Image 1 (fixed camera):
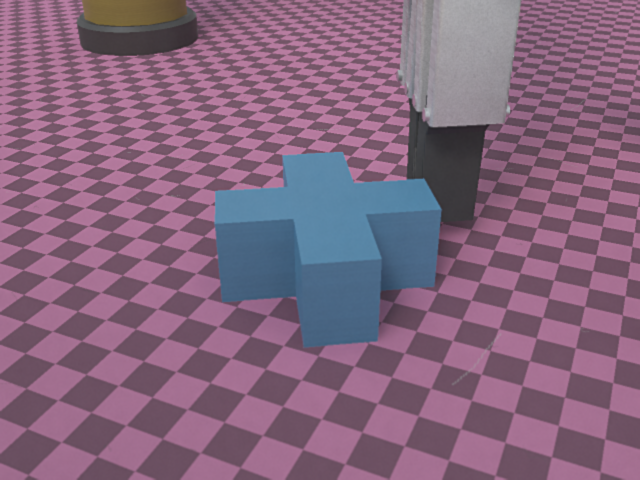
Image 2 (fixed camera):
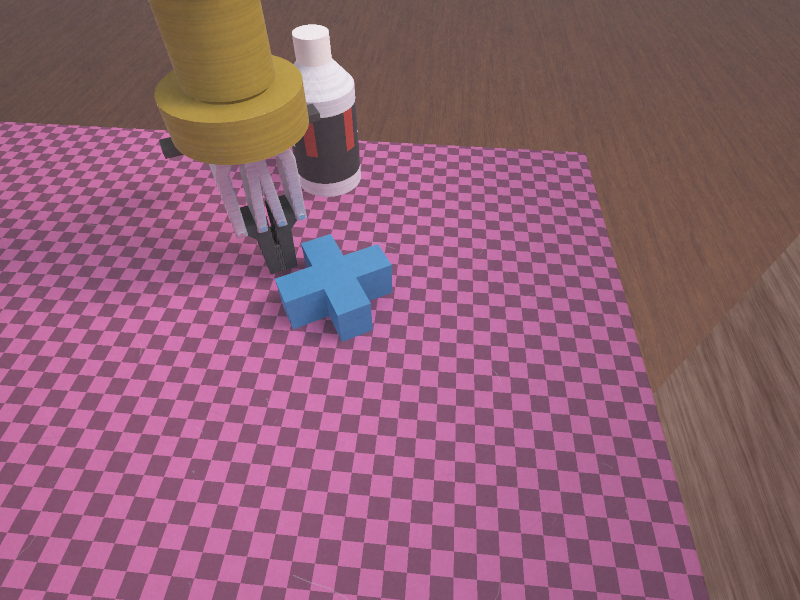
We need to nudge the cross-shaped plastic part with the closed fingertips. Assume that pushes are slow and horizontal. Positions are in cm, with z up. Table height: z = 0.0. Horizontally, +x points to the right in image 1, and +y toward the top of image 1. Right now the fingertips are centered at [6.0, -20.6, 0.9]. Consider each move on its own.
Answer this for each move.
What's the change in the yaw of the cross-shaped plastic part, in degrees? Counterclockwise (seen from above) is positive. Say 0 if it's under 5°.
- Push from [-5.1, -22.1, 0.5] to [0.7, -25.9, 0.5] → 39
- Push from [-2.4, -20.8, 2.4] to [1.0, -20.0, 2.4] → -26
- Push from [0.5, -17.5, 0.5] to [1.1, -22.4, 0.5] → 0
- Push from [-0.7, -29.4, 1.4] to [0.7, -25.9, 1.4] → 10
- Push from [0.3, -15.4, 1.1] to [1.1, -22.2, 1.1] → 0
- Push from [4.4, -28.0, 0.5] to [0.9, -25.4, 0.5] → -23
